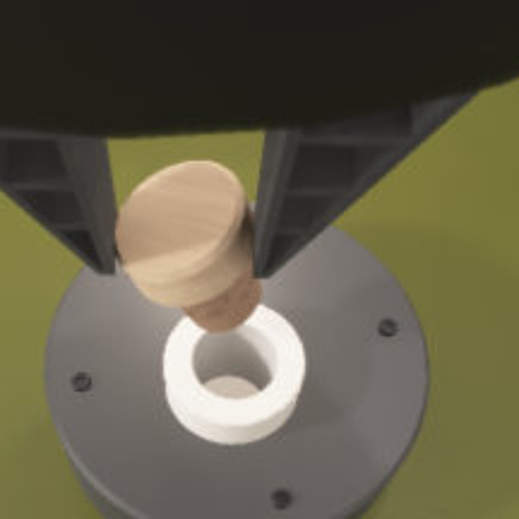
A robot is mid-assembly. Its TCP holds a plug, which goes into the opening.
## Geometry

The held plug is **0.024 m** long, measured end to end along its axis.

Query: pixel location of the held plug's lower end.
(224, 298)
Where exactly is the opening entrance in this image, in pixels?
(234, 360)
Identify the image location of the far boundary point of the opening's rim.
(238, 322)
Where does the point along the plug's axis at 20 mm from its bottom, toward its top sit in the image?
(183, 231)
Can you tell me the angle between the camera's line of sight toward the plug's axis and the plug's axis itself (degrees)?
38°
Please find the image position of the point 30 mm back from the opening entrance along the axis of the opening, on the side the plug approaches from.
(245, 266)
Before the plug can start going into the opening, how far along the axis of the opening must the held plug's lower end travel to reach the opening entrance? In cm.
1.08 cm
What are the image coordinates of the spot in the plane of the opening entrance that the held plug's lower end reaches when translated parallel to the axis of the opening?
(221, 329)
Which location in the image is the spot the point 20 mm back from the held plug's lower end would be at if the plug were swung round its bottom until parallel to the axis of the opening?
(229, 226)
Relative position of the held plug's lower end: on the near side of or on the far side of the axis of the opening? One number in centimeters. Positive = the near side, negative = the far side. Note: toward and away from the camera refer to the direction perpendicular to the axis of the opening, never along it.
-0.67
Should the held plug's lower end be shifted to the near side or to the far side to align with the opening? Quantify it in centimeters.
Near side, 0.67 cm
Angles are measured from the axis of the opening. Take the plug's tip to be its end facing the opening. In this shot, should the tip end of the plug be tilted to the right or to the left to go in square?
It should be tilted to the left.
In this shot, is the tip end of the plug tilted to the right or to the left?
It's tilted to the right.
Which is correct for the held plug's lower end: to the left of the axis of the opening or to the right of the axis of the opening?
Left
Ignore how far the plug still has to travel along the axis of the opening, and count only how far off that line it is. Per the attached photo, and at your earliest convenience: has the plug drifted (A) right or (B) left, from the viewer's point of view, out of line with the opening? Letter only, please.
B
